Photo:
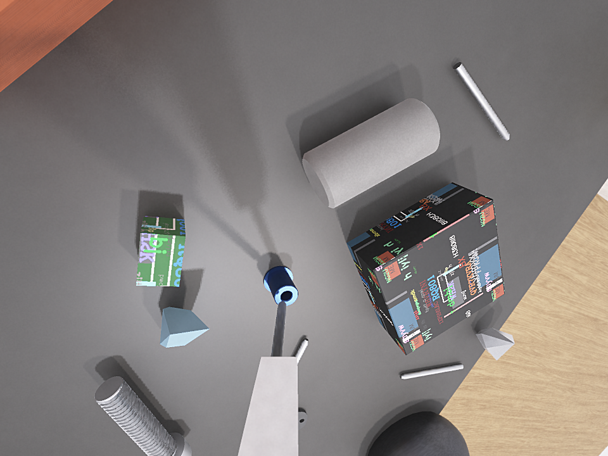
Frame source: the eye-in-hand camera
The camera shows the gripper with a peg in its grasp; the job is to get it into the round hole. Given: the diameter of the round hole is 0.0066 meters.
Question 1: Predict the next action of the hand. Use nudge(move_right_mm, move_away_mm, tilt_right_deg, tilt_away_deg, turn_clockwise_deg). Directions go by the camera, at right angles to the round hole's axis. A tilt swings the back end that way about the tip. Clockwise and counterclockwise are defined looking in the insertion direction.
nudge(3.5, 1.3, 15, 14, 0)
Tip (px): (282, 302)
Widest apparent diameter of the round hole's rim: 12 px
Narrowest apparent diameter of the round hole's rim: 9 px
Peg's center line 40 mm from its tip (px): (277, 349)
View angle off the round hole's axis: 39°
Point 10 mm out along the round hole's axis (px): (291, 306)
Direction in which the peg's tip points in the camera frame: [0.00, -0.30, 0.95]
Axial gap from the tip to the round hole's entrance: 5.2 mm
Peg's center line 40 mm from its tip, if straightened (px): (306, 355)
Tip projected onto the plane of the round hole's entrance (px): (280, 297)
